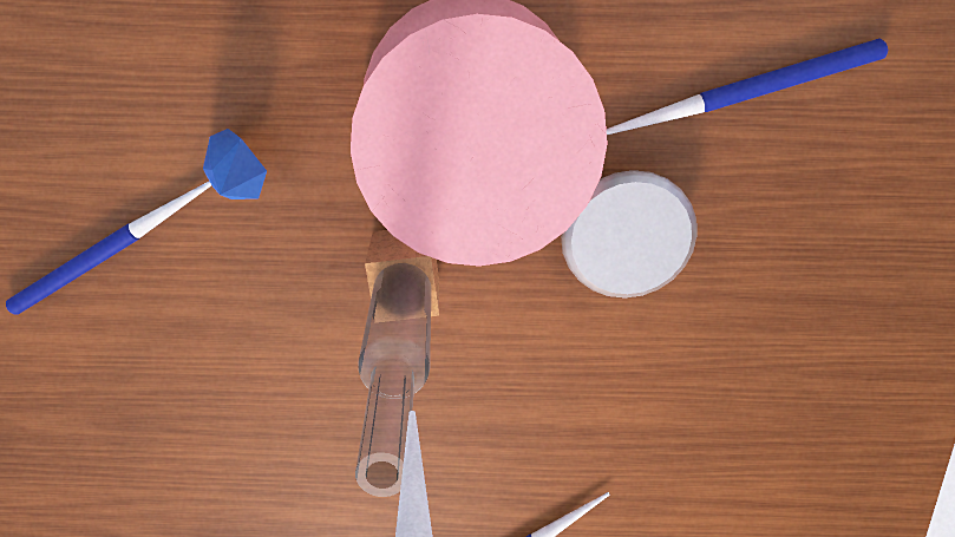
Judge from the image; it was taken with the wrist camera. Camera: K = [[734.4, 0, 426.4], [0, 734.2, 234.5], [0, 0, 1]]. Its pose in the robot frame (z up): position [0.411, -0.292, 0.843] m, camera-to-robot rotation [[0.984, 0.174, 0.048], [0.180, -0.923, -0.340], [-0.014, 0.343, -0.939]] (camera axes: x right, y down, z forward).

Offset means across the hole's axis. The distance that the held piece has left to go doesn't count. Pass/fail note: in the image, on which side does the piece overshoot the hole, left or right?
Right

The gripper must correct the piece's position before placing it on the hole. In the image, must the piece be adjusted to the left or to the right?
To the left

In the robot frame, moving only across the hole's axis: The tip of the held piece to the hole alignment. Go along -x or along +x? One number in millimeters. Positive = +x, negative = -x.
-3.8

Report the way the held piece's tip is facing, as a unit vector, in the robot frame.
[-0.04, -0.01, -1.00]

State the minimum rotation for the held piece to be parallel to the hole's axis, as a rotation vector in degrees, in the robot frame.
[1, -2, 0]

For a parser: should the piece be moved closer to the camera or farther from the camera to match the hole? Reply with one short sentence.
It should be moved farther from the camera.

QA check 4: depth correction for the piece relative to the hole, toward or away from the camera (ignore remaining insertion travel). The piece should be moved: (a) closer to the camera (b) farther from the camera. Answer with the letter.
b

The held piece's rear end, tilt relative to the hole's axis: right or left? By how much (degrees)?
2.3° right

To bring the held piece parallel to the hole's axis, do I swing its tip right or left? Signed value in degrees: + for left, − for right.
-2.3

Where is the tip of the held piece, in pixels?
(412, 413)

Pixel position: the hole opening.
(382, 475)

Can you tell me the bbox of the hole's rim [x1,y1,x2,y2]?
[365, 461, 398, 488]

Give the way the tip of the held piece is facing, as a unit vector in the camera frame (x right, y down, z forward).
[-0.03, -0.34, 0.94]

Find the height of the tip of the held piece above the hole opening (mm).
7.1

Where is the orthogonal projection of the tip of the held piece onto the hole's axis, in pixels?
(379, 493)

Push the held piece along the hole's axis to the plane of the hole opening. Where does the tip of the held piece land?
(413, 396)

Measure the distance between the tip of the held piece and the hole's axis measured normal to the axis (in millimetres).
24.8
